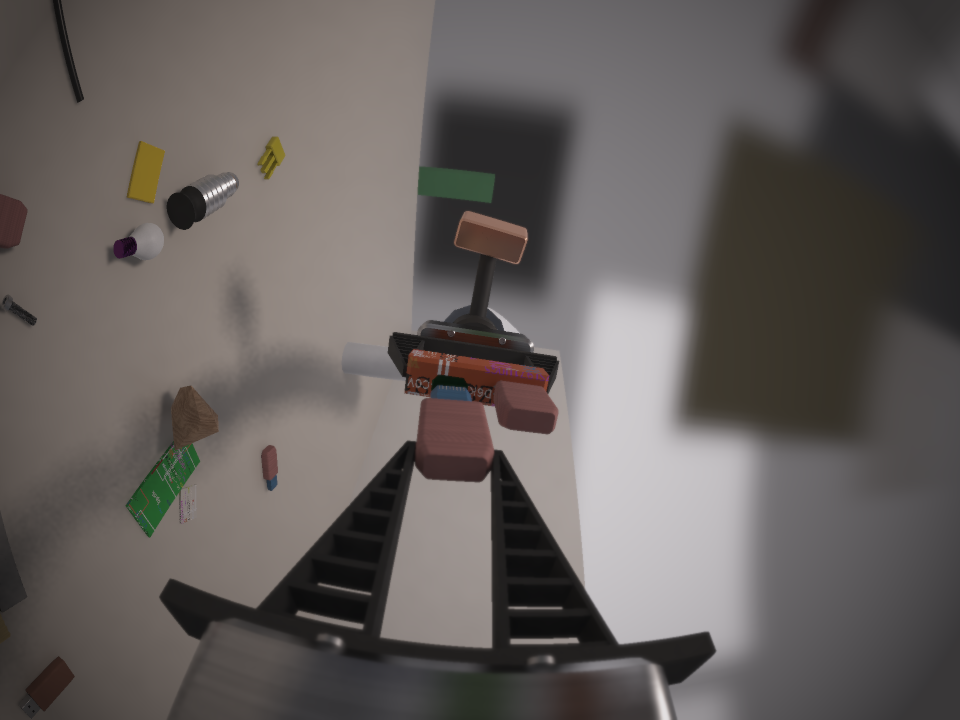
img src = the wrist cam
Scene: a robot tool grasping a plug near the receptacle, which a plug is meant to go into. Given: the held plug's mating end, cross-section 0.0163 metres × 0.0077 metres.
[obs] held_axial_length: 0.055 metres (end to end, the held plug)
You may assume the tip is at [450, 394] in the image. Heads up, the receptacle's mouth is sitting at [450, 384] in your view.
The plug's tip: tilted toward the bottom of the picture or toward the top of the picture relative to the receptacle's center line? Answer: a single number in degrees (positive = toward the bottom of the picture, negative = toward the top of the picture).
-7
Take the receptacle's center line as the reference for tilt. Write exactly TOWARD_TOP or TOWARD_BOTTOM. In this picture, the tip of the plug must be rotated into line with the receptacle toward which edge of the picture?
TOWARD_BOTTOM
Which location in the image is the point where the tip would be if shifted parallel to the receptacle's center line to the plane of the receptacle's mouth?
[452, 382]
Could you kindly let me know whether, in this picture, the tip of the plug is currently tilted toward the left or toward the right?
The tip is tilted toward the left.
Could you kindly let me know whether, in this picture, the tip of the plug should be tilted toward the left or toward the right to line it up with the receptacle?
The tip should be tilted toward the right.
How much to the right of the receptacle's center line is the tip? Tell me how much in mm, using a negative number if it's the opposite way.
1.2
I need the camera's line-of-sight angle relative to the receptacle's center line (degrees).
15
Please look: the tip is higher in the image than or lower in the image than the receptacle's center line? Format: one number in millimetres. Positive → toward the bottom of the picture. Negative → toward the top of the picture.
-1.2
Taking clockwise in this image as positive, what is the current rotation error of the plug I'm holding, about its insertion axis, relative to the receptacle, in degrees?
-3°
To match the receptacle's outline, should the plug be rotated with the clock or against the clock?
with
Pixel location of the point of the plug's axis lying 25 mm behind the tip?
[452, 422]
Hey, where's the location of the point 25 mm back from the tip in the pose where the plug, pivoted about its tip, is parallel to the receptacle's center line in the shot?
[447, 414]
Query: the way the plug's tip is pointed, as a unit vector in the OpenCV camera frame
[-0.09, -0.31, 0.95]
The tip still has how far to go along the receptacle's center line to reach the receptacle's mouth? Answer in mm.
Can't tell exactly when looking along the axis: about 12 to 31 mm. A side view would settle it.
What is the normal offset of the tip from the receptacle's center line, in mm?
1.7
